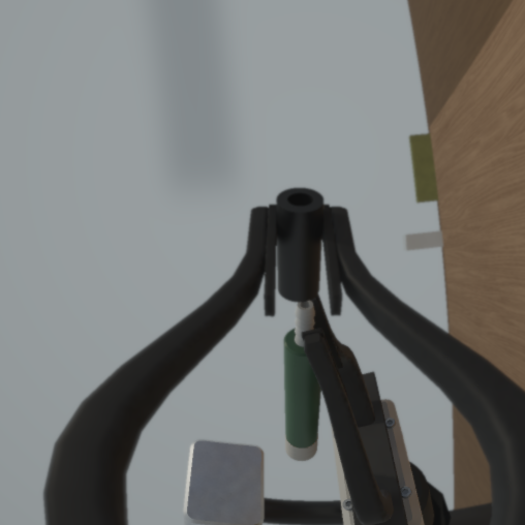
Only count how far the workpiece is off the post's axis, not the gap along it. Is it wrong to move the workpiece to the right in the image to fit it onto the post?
No
